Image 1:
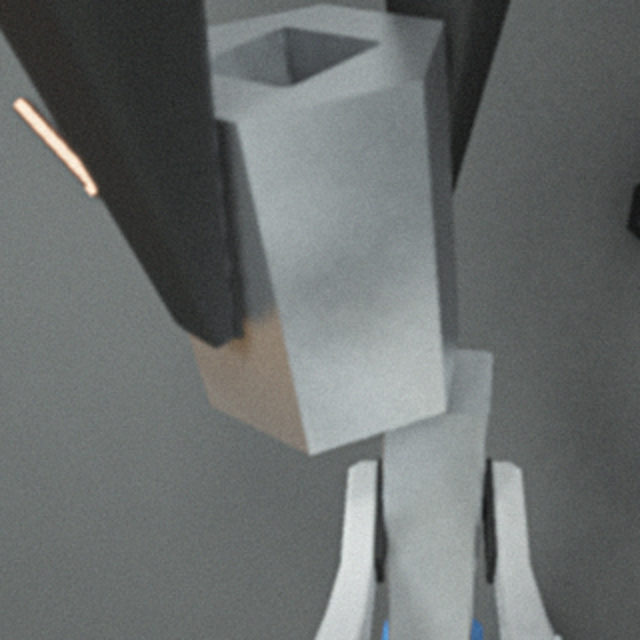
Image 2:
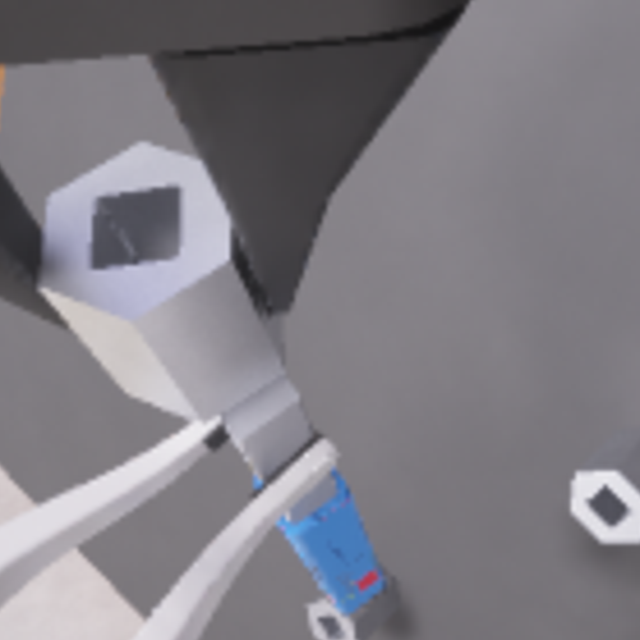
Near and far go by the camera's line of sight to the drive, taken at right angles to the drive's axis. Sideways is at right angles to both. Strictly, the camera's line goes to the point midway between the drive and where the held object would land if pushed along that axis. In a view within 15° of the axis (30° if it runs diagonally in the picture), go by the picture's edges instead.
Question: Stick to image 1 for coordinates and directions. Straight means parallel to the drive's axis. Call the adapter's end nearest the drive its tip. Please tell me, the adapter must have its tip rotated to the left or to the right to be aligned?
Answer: To the left.

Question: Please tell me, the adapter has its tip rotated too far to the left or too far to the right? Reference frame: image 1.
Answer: Too far to the right.

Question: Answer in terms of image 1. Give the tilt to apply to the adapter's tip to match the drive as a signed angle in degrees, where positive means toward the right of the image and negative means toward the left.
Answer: -5°

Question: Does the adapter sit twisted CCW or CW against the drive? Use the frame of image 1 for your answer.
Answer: It sits twisted 32° CW.

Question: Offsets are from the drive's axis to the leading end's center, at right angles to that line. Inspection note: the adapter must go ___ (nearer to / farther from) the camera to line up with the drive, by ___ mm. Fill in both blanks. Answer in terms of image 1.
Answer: Nearer to, 0.8 mm

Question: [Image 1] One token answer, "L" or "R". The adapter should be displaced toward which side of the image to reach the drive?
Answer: R

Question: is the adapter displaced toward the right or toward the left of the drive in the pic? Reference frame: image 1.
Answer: toward the left

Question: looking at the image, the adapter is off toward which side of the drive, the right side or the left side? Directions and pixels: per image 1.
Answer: the left side
